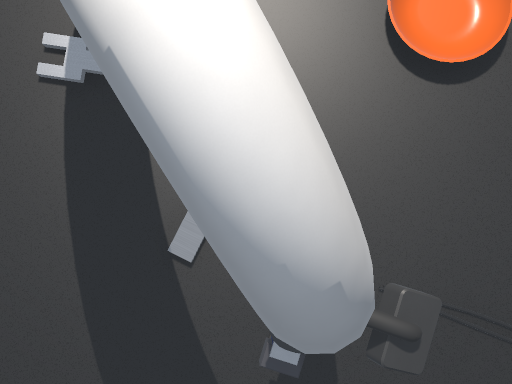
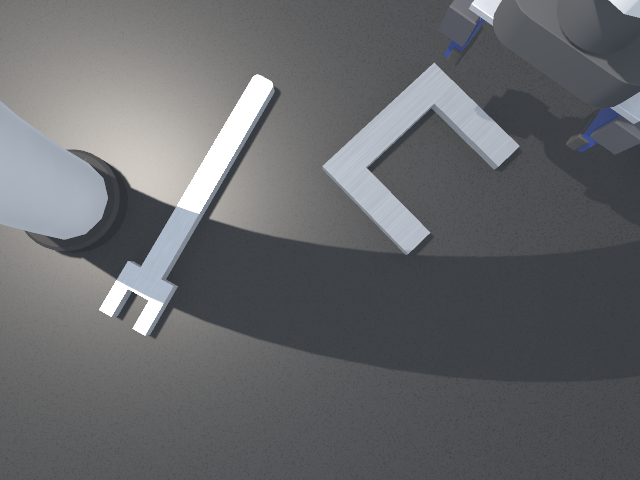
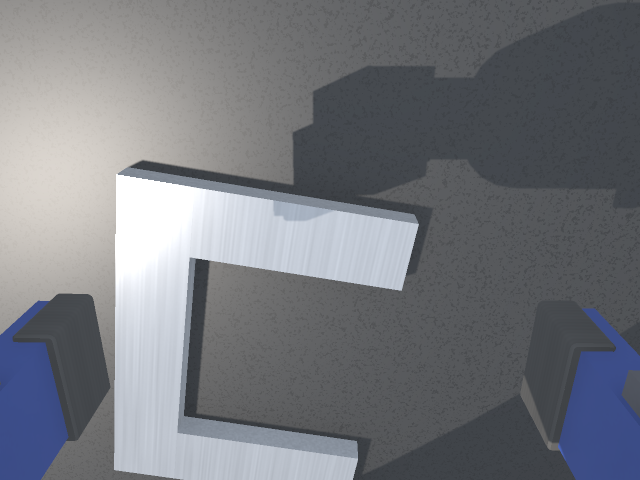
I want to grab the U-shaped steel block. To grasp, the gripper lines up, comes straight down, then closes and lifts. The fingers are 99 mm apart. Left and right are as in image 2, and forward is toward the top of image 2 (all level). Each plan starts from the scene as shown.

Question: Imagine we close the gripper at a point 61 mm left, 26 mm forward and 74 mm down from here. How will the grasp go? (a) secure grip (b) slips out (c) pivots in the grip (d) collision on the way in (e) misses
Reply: d

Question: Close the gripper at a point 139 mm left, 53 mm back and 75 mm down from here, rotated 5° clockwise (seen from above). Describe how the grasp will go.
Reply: A finger hits the U-shaped steel block on the way in.

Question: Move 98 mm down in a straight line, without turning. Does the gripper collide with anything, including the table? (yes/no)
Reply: yes
